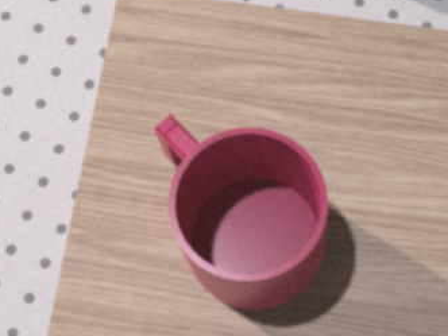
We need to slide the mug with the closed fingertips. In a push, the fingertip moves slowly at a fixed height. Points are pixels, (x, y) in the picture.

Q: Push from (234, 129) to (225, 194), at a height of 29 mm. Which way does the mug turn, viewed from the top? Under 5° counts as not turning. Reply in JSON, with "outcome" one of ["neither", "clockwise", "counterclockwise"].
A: {"outcome": "counterclockwise"}
